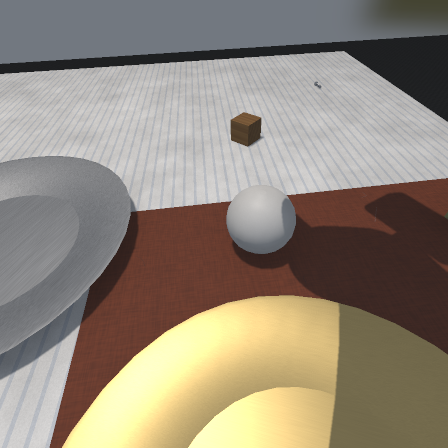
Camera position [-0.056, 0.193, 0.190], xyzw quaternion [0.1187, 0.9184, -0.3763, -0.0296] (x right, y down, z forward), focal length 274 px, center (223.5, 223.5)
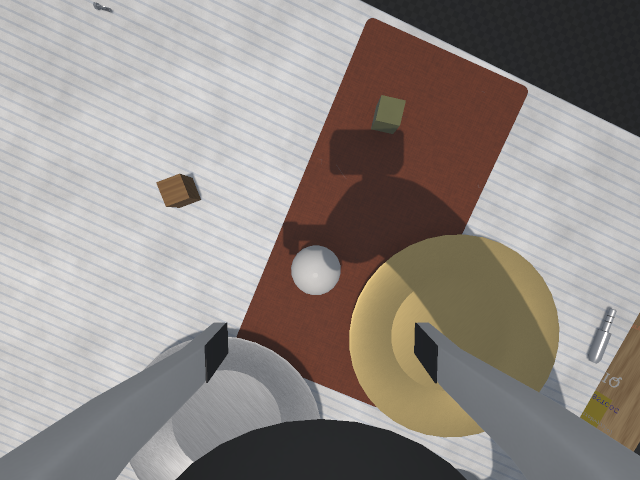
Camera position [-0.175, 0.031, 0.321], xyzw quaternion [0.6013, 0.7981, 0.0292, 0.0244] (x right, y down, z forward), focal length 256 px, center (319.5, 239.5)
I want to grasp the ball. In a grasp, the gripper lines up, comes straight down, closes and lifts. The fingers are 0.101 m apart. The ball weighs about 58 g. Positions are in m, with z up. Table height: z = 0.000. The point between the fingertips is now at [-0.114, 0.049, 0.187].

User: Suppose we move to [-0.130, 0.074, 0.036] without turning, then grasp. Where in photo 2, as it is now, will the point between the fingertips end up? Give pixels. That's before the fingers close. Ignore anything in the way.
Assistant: [346, 269]

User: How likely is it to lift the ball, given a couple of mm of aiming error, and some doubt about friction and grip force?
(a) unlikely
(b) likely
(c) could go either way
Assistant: a

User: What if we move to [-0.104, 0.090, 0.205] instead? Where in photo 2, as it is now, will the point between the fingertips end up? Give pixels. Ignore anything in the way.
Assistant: [397, 398]

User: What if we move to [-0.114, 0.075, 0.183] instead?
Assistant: [365, 347]
